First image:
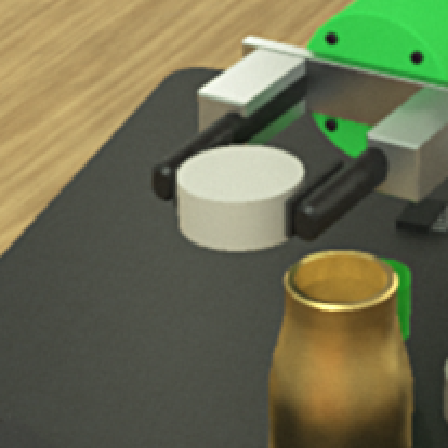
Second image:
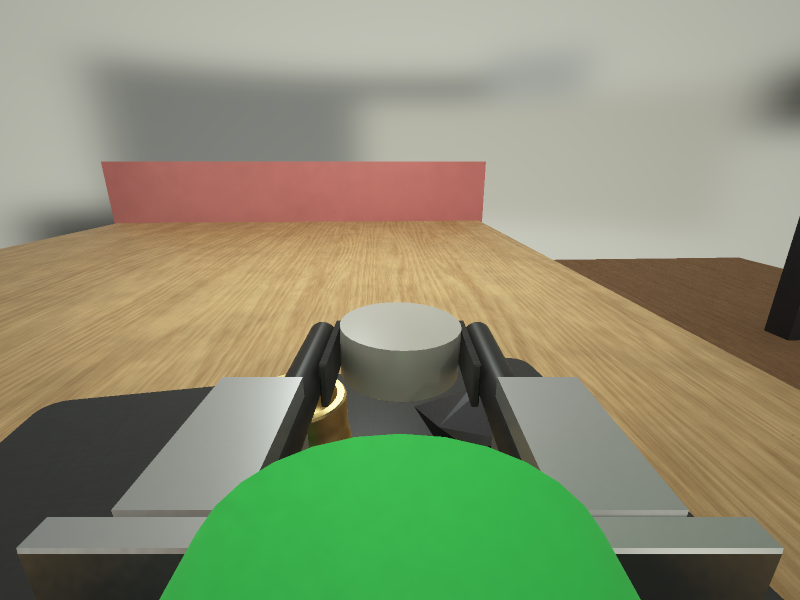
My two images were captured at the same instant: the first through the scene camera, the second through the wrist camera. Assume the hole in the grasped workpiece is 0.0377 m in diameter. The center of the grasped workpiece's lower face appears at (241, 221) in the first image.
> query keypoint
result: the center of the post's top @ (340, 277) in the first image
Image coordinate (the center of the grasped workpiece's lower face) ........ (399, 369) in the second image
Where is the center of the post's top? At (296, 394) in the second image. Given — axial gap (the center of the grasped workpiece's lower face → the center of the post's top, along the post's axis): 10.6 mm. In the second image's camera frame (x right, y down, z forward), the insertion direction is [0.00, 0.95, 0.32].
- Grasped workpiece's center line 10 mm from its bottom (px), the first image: (240, 195)
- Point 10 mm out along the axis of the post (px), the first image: (340, 251)
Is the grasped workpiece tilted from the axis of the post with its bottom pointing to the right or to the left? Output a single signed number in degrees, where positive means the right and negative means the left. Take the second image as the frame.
-1
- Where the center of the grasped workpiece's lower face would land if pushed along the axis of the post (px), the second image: (399, 394)
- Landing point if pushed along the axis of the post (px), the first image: (242, 248)
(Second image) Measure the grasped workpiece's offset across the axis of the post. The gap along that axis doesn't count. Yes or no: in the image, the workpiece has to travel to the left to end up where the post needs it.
Yes
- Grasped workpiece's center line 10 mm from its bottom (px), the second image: (400, 344)
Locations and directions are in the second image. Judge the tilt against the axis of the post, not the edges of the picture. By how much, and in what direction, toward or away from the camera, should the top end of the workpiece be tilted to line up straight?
2° away from the camera
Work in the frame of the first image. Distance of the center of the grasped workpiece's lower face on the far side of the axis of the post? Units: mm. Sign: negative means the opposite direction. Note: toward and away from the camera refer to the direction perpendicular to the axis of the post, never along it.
19.8
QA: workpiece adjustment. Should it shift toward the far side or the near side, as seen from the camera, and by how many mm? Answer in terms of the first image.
Near side, 19.8 mm
